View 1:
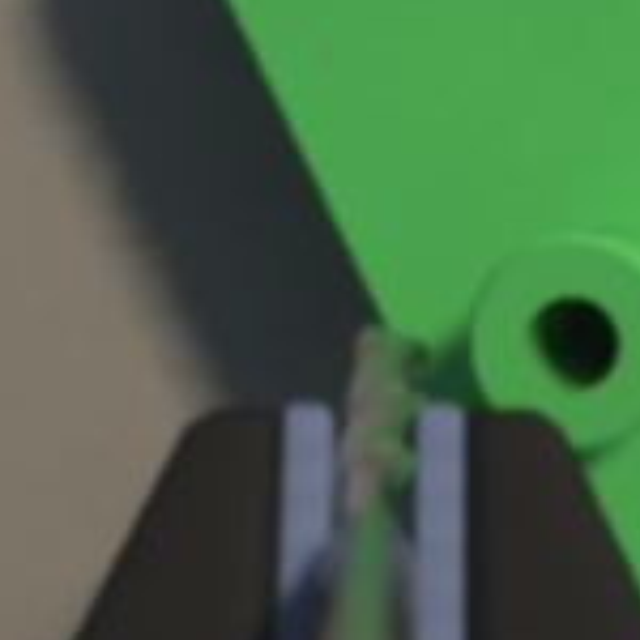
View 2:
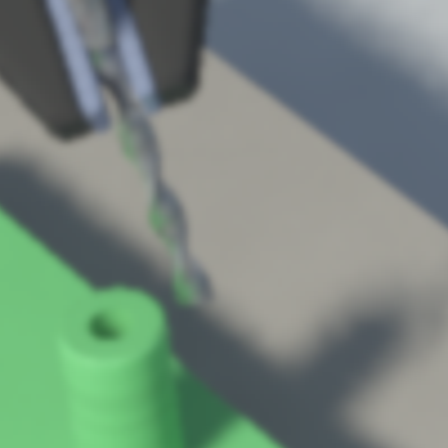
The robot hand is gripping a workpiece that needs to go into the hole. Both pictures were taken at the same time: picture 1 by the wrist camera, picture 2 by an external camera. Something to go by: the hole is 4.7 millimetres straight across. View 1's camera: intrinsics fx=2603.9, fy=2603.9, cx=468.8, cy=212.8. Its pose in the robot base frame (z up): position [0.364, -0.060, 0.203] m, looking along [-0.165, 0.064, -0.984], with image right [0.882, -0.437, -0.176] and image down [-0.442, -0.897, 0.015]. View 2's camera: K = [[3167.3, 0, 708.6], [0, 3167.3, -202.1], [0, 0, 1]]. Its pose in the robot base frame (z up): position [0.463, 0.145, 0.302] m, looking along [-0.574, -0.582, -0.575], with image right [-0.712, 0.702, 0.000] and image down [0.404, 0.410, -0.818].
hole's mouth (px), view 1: (572, 344)
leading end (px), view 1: (393, 346)
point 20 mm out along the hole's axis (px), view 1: (506, 375)
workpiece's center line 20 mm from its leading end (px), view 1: (379, 469)
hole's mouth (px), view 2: (111, 324)
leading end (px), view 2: (197, 299)
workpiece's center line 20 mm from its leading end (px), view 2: (137, 137)
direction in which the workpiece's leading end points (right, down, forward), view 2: [0.22, 0.86, 0.45]
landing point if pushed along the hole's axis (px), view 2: (198, 303)
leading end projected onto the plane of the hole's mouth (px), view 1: (395, 345)

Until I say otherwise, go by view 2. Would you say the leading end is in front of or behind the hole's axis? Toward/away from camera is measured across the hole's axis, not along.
behind

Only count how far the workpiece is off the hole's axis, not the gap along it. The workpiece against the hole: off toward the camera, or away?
away

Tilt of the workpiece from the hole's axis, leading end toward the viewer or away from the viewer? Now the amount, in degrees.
10° toward

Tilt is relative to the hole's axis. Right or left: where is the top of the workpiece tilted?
left

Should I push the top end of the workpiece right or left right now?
Right

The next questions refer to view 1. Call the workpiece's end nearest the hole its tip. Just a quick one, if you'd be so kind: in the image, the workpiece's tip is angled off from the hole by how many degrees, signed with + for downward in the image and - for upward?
-11°
